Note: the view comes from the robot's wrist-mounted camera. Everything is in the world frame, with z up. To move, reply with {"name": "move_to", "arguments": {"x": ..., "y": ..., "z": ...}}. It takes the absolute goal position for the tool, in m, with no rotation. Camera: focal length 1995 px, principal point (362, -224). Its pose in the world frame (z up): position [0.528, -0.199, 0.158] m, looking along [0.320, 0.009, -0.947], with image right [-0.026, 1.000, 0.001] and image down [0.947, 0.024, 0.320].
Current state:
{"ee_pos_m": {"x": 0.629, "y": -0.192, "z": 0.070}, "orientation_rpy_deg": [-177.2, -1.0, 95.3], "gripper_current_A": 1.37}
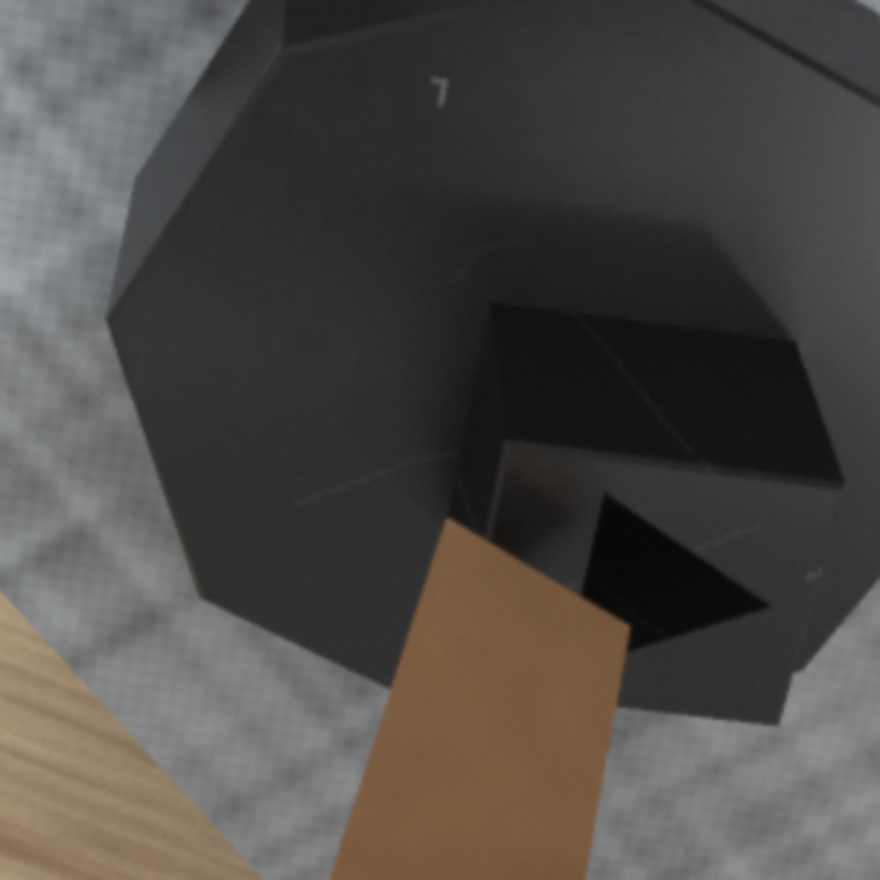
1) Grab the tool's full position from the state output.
{"x": 0.629, "y": -0.192, "z": 0.070}
